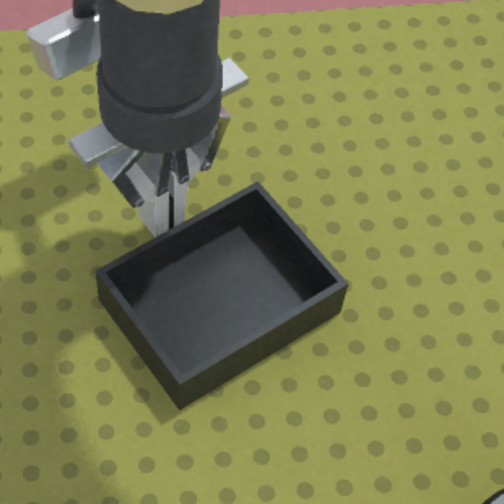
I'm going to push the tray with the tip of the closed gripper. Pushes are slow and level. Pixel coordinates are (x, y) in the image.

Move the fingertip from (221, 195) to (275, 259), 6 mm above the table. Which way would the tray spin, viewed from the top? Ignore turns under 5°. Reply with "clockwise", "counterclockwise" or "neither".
clockwise
